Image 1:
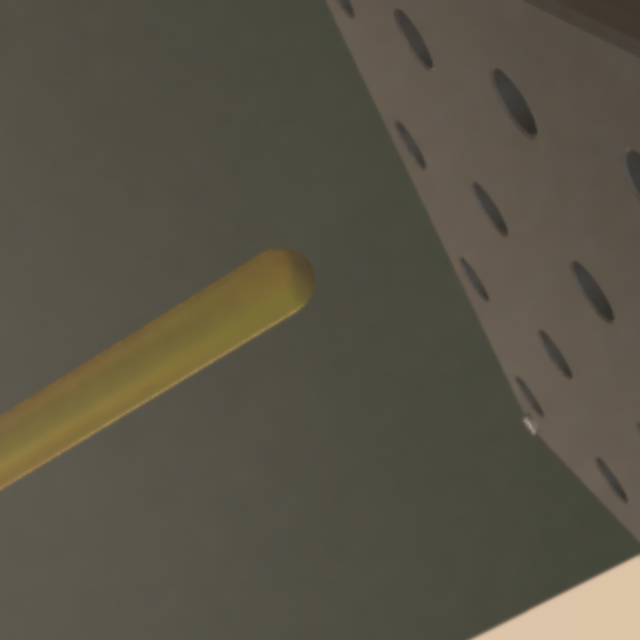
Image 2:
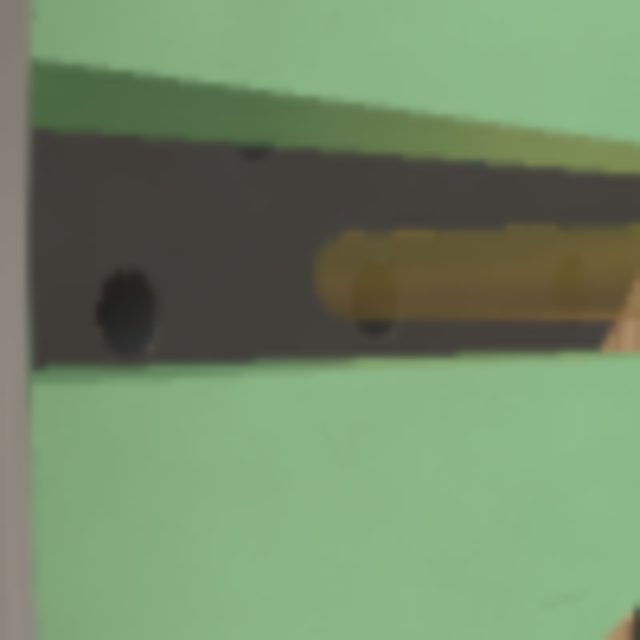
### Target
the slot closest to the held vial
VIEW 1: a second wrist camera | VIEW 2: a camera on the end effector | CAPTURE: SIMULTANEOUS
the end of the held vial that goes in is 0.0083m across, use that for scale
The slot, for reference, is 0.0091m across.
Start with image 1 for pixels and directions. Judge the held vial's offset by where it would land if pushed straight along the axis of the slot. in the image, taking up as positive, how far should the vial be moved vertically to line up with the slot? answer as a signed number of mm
+3.1 mm
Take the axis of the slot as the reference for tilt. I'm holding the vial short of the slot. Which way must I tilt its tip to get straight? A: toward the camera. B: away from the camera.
A
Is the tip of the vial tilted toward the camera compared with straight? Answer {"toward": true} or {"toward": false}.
{"toward": false}
